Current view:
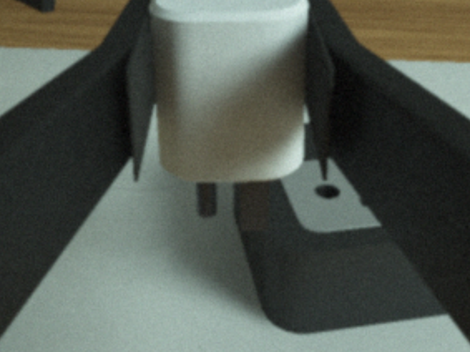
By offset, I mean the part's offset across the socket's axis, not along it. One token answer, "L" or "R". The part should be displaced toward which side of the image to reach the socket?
R

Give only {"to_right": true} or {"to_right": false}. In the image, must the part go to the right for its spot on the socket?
{"to_right": true}

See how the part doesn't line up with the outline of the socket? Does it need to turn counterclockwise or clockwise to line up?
counterclockwise

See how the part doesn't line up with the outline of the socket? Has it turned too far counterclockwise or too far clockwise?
clockwise

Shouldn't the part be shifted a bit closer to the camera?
No
